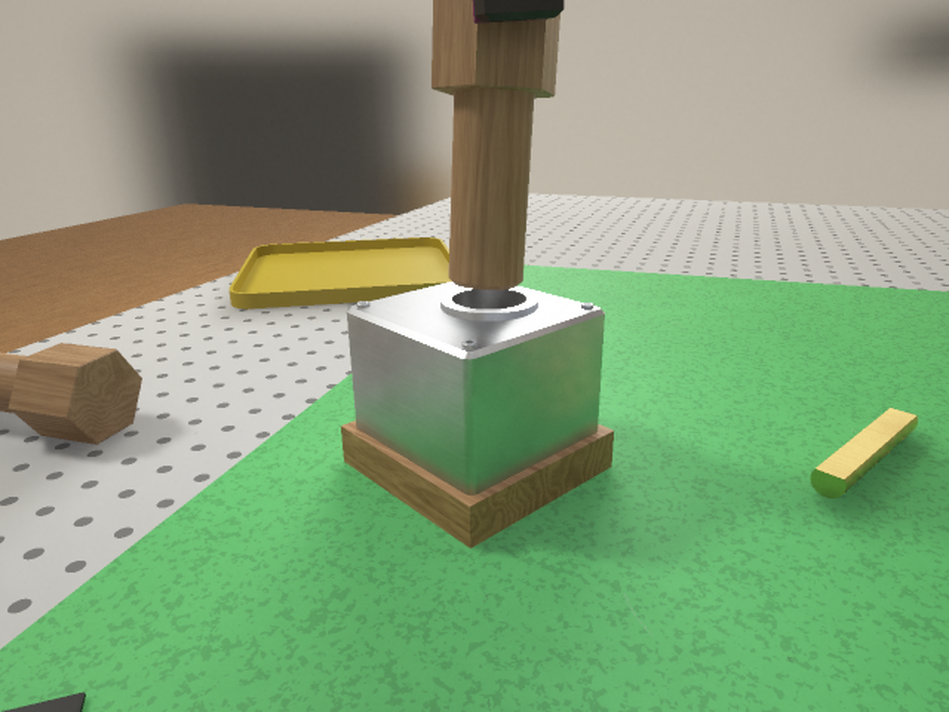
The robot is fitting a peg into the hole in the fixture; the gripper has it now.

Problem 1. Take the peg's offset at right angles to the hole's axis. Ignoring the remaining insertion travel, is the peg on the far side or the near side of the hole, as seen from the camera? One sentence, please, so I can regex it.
It is on the near side.
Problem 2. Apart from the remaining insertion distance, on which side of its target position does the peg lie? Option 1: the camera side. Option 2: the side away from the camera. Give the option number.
1
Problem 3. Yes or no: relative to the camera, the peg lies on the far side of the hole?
No
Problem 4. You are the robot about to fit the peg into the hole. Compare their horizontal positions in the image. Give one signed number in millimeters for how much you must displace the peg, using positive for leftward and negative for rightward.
-1.3 mm
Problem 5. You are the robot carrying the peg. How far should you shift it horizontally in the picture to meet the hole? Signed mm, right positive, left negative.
+1.3 mm
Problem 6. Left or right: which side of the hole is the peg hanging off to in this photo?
left
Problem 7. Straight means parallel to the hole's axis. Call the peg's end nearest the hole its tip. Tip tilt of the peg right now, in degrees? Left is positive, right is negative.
+3°
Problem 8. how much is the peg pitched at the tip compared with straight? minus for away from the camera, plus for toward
+5°
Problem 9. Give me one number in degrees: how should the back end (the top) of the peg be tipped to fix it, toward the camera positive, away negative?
+5°
